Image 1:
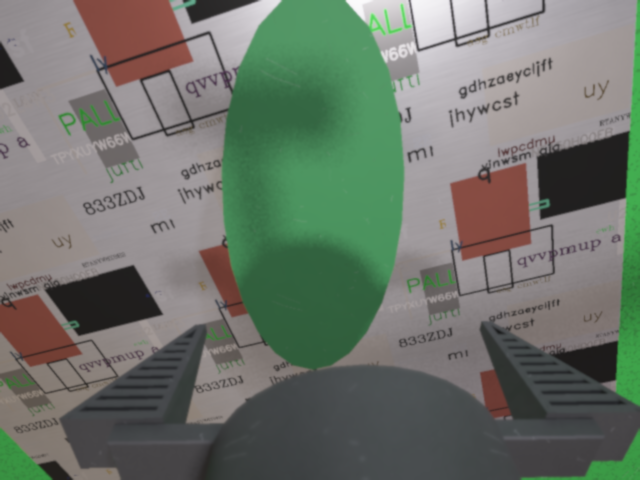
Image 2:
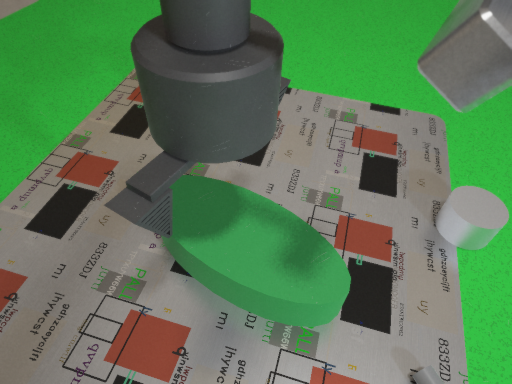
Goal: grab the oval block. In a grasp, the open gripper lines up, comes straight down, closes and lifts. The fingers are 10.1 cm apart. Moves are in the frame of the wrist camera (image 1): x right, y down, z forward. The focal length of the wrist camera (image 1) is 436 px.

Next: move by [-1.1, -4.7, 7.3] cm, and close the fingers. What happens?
It's held firmly, and lifts cleanly.
